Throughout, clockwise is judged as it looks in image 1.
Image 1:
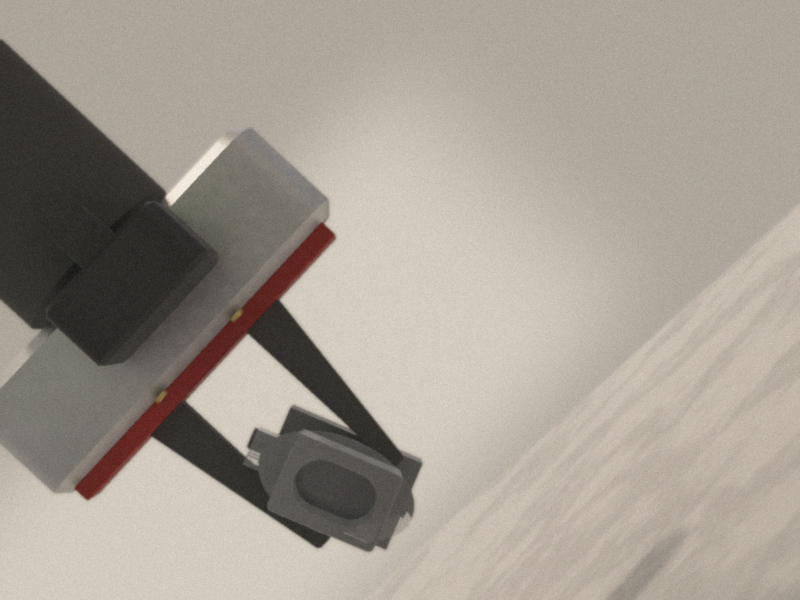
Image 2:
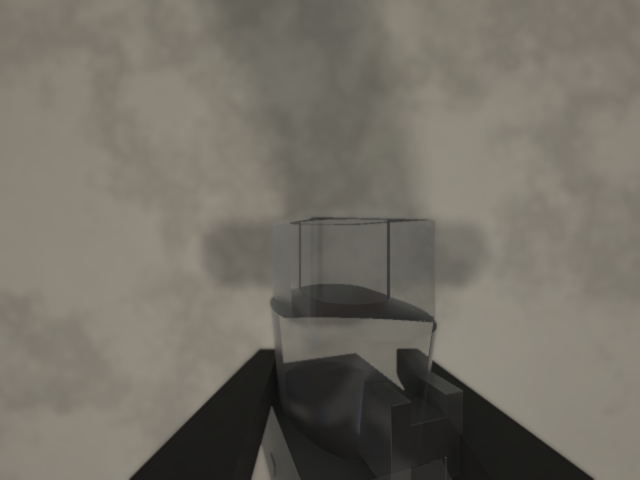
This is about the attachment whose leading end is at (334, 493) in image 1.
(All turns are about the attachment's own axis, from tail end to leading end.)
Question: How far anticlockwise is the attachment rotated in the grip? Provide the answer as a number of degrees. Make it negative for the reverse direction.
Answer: 20
